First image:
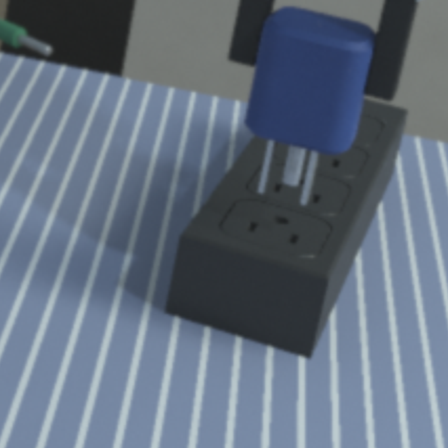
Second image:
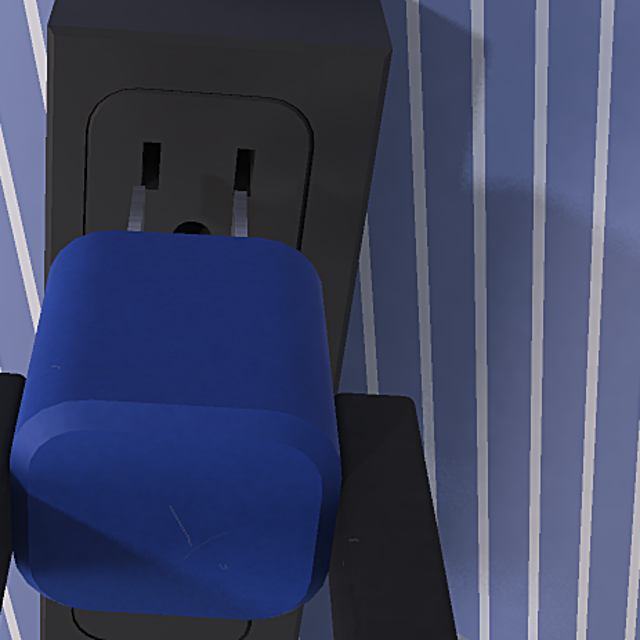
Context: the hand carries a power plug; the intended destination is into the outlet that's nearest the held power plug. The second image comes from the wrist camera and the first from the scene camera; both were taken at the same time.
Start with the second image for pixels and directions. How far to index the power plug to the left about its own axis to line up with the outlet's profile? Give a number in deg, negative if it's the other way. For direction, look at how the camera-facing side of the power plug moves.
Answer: -1
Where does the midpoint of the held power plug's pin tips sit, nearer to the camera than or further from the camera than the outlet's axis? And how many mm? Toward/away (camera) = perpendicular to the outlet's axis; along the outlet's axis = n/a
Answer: nearer, 1.2 mm
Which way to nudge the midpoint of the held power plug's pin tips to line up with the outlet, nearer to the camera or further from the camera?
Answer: further
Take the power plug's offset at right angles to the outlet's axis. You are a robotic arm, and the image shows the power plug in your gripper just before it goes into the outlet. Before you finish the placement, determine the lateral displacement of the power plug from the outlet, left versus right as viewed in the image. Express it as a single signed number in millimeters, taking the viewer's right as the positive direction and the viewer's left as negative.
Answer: -0.8 mm
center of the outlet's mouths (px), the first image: (276, 226)
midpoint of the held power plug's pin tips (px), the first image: (286, 190)
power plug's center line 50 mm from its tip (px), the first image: (320, 34)
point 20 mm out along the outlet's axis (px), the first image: (289, 166)
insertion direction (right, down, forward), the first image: [-0.14, 0.95, 0.29]
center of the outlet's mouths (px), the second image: (194, 202)
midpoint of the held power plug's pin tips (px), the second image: (186, 243)
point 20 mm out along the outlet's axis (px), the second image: (191, 280)
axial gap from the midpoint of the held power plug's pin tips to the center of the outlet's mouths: 13.0 mm
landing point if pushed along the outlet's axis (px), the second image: (189, 194)
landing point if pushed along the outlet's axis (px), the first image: (278, 229)
